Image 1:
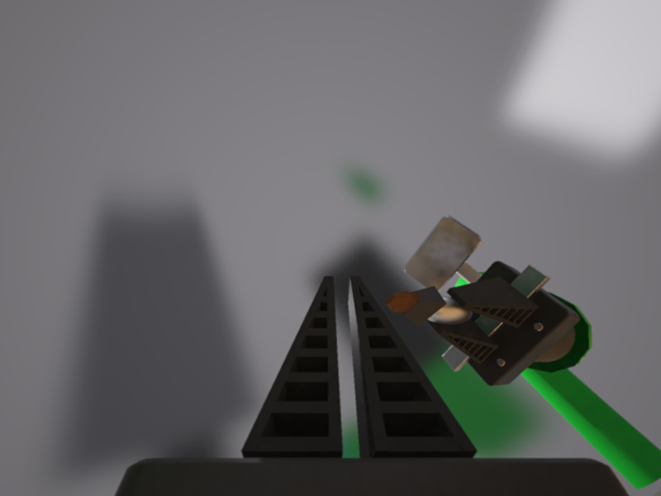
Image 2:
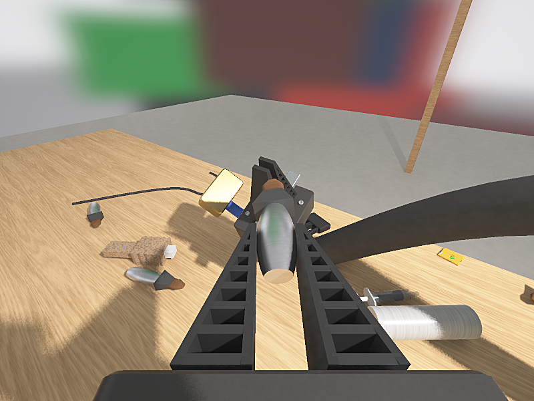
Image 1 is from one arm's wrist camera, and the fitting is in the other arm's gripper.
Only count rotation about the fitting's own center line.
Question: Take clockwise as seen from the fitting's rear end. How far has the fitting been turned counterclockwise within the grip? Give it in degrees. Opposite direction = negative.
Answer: +10.1
